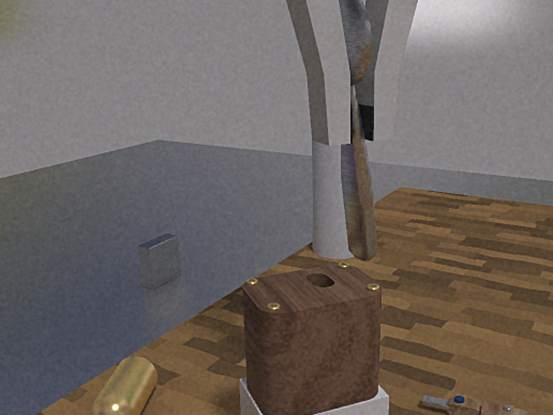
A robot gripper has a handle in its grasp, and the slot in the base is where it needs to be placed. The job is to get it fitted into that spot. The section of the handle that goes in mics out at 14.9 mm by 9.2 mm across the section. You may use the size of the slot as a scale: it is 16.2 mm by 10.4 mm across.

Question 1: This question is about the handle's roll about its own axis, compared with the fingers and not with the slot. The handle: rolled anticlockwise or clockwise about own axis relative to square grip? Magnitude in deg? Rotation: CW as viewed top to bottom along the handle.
anticlockwise, 24.8°

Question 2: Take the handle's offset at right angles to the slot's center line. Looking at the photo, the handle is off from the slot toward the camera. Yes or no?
No

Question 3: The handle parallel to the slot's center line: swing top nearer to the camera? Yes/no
no

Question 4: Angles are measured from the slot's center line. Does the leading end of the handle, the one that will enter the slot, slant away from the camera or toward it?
away

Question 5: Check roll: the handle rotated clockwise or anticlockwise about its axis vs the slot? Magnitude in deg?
anticlockwise, 24.2°

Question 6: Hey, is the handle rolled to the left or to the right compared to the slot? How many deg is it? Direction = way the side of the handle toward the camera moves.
right, 24.2°

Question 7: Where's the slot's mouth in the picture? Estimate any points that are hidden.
[320, 280]

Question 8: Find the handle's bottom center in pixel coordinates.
[363, 257]

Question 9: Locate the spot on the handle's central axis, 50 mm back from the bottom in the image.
[354, 162]

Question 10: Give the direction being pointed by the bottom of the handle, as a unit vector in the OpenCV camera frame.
[0.16, 0.88, 0.45]

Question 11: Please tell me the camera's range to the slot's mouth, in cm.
27.3 cm

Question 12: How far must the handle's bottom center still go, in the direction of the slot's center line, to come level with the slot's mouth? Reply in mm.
4.3 mm
